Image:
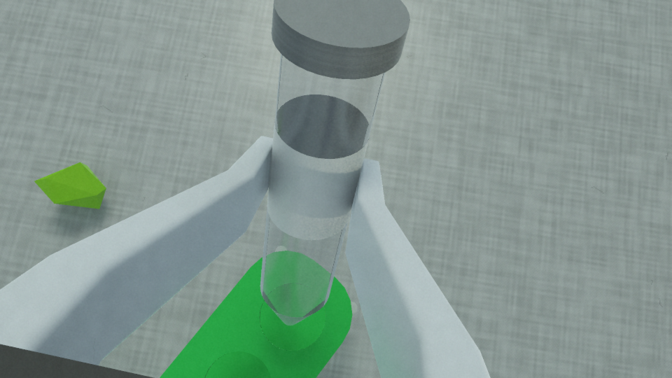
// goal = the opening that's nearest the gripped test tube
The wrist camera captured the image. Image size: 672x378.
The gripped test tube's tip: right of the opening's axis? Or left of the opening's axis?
Left
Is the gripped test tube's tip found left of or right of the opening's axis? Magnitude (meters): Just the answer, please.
0.0008 m left
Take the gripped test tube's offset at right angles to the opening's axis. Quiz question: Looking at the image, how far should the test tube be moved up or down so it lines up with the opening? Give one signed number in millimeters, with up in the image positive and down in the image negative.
+1.0 mm
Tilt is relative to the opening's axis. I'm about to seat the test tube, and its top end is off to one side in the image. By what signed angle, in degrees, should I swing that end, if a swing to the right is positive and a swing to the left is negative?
-6°
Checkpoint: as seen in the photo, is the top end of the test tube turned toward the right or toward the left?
right
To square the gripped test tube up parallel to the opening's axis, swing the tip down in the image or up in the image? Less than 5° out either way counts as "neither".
Up
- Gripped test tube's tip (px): (290, 318)
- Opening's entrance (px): (292, 316)
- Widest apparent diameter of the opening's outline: 68 px
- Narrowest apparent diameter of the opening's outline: 66 px
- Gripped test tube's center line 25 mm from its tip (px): (296, 282)
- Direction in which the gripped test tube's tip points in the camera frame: [-0.14, 0.67, 0.73]
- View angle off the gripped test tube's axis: 30°
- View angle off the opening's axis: 2°
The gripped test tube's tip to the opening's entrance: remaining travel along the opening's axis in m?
Unclear from nearly end-on: roughly 0.0000 to 0.0170 m. A look from the side would settle it.
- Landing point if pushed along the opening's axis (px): (290, 318)
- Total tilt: 29°
